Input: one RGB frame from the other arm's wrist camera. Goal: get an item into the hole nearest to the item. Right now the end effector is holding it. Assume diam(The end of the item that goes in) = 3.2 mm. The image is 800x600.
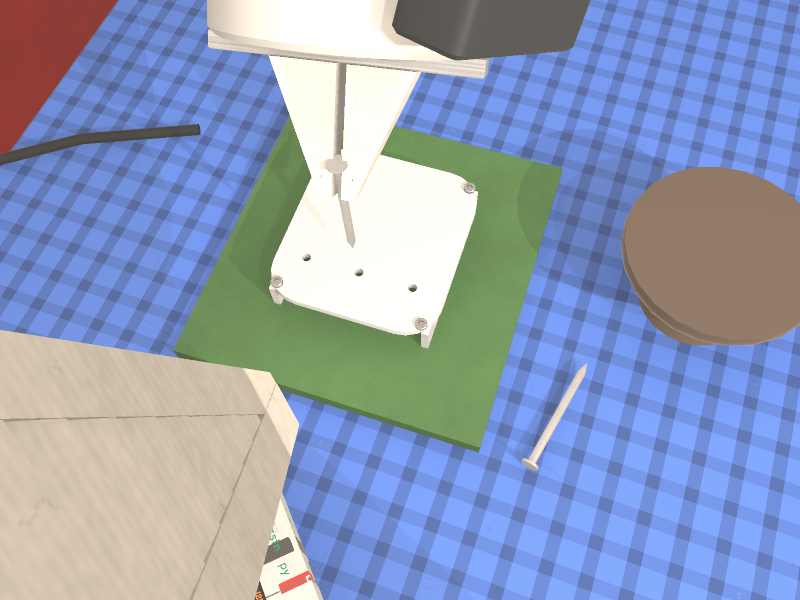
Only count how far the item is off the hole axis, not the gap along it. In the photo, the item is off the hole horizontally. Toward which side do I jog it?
The right side
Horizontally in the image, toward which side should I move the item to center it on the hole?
The right.
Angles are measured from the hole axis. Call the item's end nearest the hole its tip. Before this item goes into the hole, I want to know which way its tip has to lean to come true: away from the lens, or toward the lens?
Away from the lens
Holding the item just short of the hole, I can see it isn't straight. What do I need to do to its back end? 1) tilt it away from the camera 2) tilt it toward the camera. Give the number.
2
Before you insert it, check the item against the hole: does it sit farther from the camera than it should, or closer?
Closer
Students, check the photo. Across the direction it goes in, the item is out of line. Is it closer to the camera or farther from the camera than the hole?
Closer
